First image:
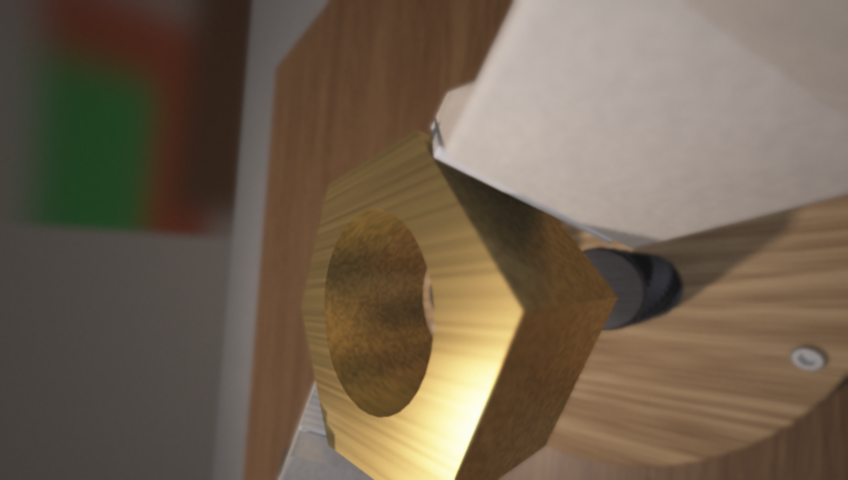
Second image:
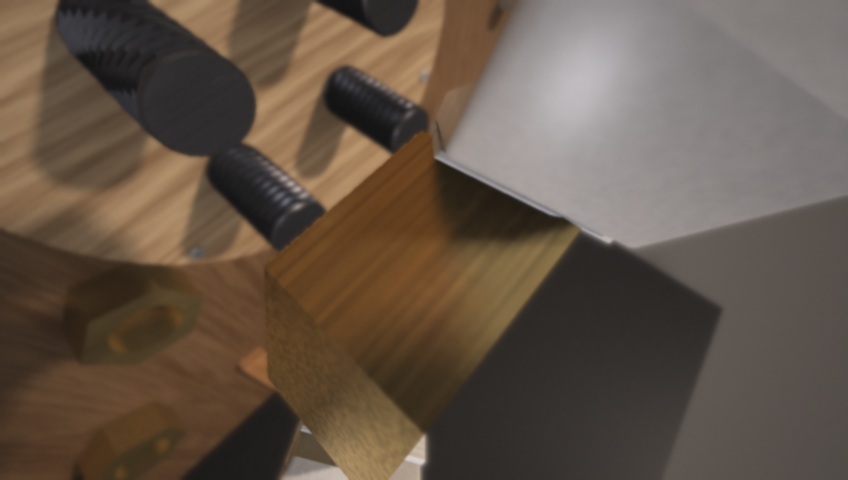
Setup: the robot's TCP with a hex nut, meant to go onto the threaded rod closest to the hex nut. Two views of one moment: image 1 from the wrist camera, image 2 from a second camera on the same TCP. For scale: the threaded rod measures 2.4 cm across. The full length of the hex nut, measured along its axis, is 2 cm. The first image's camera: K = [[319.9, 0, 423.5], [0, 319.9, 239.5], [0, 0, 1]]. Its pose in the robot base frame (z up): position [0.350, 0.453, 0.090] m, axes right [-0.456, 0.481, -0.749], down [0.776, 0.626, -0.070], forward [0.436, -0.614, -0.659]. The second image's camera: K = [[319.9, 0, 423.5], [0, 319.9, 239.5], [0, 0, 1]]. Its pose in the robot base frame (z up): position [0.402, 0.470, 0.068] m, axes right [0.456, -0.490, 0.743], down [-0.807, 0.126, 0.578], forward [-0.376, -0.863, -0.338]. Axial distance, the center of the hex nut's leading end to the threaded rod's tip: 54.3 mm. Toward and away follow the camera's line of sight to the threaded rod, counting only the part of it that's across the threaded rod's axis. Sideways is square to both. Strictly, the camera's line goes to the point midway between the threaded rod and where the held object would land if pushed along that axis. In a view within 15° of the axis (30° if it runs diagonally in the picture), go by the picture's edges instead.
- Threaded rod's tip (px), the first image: (597, 288)
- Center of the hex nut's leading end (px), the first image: (472, 299)
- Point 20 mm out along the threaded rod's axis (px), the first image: (564, 291)
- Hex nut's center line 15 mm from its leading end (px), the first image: (400, 305)
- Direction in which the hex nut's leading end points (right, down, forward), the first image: [0.75, 0.07, 0.66]
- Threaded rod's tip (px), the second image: (206, 110)
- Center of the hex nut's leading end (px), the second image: (381, 262)
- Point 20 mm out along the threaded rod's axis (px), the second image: (259, 155)
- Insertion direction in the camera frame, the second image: [-0.74, -0.58, 0.34]
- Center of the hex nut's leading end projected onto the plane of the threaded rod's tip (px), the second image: (204, 110)
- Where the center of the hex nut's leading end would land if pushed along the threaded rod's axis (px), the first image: (598, 289)

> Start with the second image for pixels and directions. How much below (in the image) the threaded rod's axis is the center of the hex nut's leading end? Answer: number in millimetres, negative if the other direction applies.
0.3
